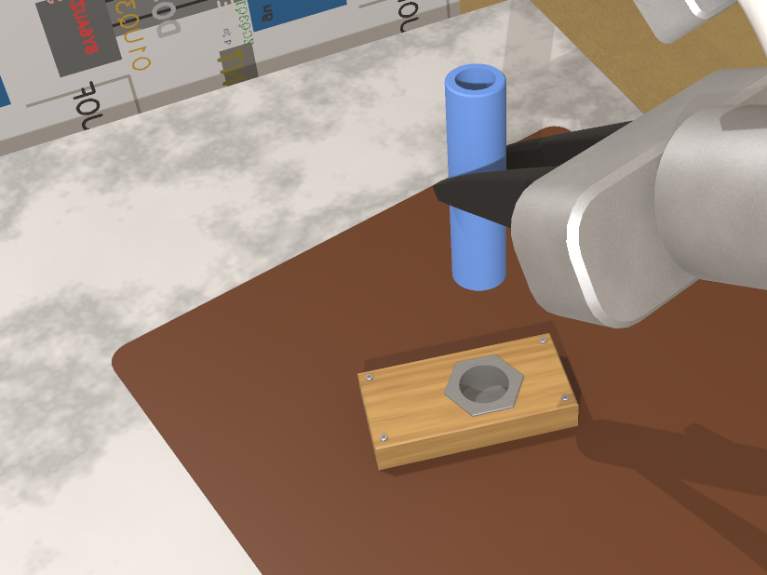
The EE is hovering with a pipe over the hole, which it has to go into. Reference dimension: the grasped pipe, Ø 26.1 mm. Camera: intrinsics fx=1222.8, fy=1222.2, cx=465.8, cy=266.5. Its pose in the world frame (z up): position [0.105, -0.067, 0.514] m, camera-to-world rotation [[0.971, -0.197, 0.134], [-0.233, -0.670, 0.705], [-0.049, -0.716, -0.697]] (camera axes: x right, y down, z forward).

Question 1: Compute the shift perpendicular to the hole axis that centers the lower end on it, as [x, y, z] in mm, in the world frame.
[-0.7, 1.2, 0.0]
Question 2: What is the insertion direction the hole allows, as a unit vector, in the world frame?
[0.00, 0.00, -1.00]
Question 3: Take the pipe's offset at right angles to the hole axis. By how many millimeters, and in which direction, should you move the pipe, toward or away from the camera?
1.0 mm away from the camera
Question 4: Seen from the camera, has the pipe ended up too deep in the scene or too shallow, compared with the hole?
Too shallow
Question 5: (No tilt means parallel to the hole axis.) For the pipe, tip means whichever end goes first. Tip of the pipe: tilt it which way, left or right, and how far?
2° to the right
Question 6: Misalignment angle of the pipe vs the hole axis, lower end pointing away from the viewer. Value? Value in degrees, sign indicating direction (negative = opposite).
-3
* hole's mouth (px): (484, 383)
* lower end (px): (479, 272)
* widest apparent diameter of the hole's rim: 50 px
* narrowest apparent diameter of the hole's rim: 38 px
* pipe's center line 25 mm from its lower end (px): (478, 232)
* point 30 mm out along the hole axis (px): (481, 345)
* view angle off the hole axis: 40°
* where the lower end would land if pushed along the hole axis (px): (485, 385)
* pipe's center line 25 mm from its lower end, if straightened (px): (477, 234)
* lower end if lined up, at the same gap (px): (477, 271)
